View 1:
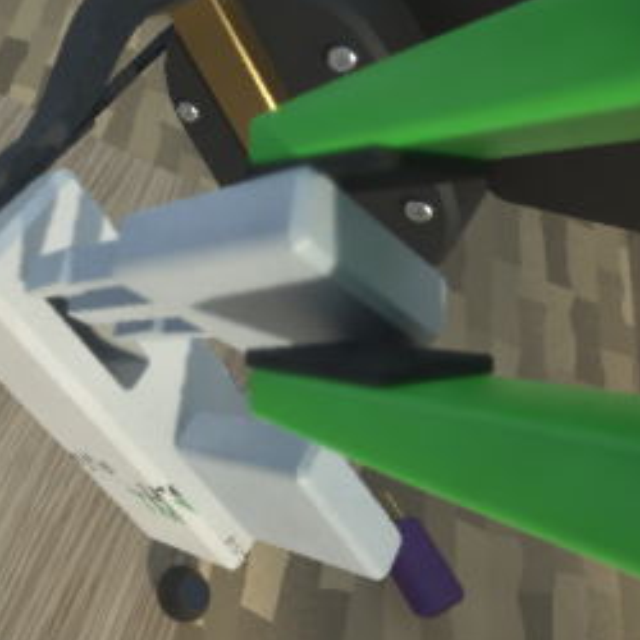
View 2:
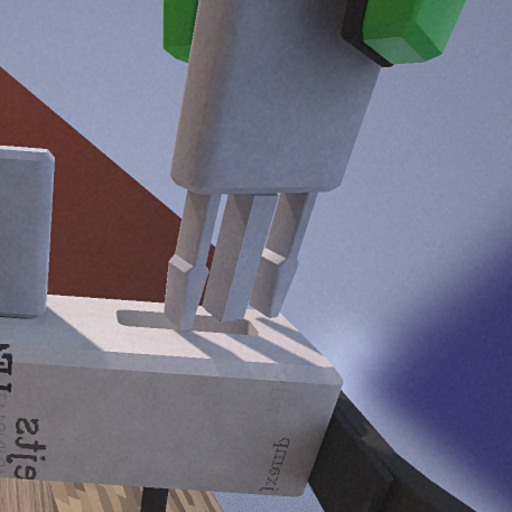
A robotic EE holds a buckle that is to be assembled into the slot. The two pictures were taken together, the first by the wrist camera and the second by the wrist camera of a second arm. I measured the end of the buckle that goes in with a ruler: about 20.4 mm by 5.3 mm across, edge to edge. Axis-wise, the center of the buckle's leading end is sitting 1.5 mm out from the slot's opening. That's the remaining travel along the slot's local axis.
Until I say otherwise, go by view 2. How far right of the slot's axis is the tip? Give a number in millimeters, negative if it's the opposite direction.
5.1
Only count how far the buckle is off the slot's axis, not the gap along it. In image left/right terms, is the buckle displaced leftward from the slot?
No
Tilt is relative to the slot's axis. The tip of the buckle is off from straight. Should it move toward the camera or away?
toward
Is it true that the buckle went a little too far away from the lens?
Yes
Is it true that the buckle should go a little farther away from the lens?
No
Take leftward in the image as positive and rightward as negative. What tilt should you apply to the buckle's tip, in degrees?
-2°
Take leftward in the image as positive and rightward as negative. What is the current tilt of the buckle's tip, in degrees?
2°
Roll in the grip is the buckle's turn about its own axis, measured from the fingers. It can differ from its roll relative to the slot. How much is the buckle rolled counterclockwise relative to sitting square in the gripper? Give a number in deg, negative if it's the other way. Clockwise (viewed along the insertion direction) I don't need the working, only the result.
-24
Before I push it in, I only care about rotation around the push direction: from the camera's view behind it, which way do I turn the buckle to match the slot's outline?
Clockwise
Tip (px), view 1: [79, 301]
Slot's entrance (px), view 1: [97, 327]
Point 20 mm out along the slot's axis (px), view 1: [197, 329]
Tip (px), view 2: [221, 315]
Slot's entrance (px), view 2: [185, 321]
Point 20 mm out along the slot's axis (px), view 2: [210, 191]
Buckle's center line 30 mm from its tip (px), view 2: [275, 105]
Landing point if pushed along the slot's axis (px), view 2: [219, 323]
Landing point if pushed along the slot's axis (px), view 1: [74, 301]
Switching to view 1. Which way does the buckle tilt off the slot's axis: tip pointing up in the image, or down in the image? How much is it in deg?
Down, 4°
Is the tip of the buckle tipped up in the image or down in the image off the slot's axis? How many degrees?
Down, 4°
